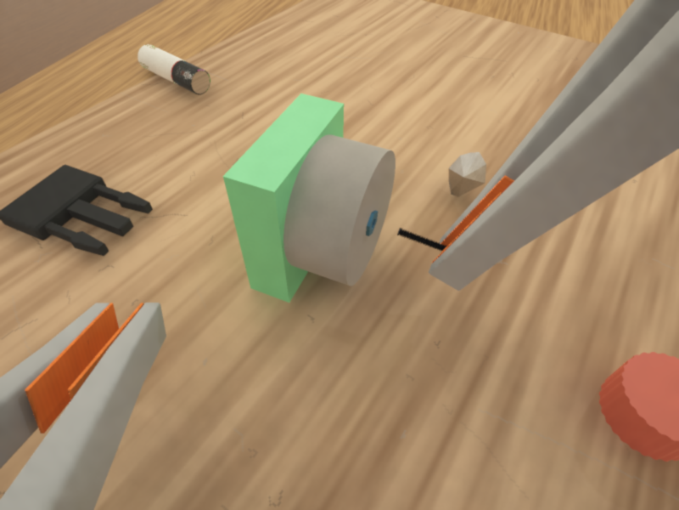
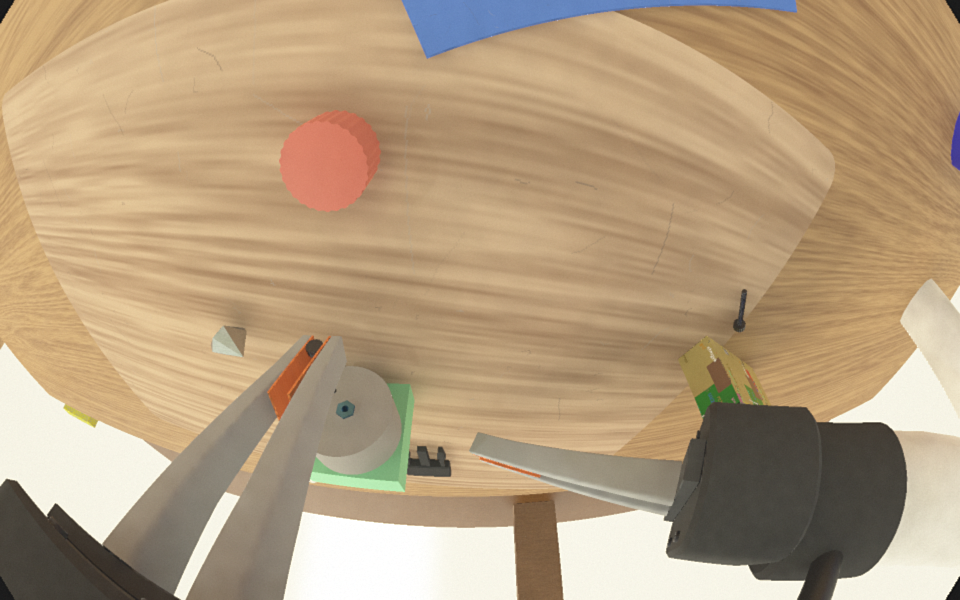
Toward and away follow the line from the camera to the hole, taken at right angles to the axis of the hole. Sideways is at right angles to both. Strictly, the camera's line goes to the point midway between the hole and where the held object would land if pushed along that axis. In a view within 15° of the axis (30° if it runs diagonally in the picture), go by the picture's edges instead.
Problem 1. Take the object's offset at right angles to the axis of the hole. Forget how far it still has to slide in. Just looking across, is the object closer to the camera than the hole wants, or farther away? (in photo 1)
farther away
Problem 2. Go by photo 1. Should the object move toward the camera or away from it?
toward
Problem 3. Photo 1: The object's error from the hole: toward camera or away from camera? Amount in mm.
Away from camera, 5.2 mm.
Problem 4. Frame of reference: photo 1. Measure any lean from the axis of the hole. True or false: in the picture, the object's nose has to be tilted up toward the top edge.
False
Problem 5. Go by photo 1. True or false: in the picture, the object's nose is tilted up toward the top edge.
True
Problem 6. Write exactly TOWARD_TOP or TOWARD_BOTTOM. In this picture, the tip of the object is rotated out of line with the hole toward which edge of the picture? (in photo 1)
TOWARD_TOP
